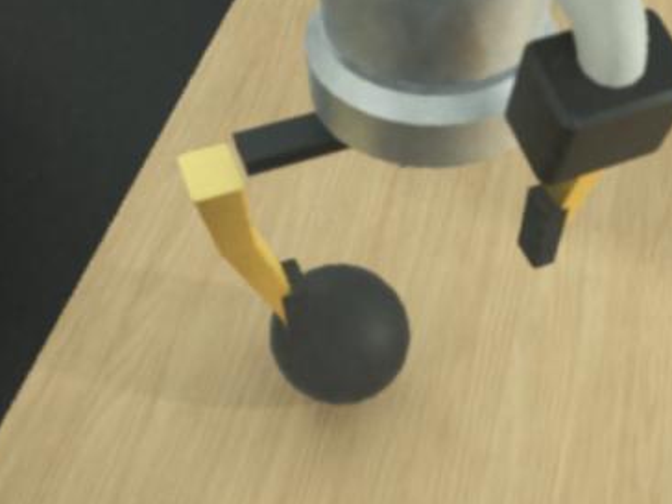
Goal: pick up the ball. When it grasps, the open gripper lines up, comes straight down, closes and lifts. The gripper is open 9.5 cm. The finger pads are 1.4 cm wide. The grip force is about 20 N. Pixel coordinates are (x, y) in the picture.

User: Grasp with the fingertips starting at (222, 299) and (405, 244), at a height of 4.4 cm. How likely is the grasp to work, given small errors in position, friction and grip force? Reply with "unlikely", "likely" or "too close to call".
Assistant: unlikely
